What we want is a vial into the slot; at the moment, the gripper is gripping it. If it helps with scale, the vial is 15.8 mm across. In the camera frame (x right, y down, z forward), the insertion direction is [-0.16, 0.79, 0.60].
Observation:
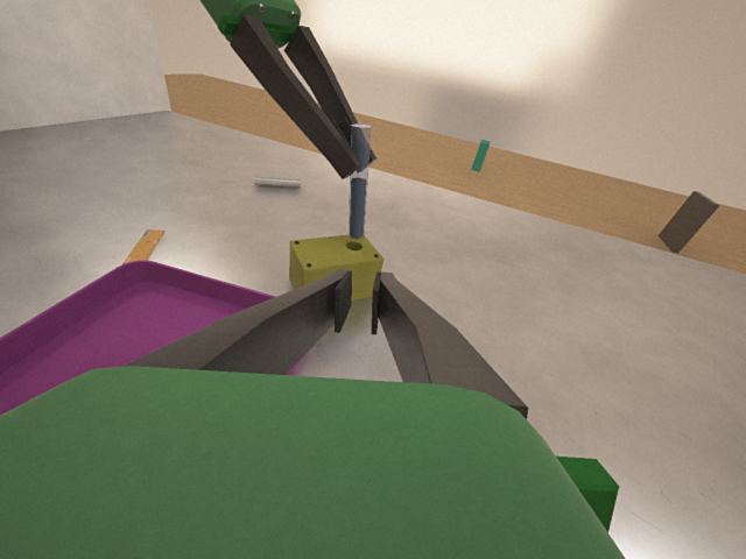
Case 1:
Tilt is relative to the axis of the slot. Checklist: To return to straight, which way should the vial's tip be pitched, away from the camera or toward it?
The tip should be pitched 4° away from the camera.
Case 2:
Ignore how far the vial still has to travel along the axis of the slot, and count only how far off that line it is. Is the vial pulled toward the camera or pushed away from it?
pushed
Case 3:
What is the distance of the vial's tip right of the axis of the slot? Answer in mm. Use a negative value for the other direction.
0.9
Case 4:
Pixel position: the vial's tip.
[356, 236]
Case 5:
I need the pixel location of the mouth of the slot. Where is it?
[353, 246]
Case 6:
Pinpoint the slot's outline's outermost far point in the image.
[354, 241]
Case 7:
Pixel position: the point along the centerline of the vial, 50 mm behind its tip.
[358, 184]
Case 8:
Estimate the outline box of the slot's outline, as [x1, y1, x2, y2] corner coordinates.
[345, 241, 362, 250]
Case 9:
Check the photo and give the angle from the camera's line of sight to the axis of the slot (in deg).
59 degrees
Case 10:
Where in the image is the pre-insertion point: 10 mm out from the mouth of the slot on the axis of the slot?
[355, 237]
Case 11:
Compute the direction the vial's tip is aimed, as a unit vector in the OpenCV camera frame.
[-0.07, 0.83, 0.55]
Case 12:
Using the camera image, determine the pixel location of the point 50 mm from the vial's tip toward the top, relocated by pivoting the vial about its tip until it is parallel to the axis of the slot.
[363, 186]
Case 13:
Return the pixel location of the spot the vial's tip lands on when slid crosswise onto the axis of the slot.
[354, 239]
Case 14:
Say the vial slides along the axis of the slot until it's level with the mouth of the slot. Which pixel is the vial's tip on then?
[355, 243]
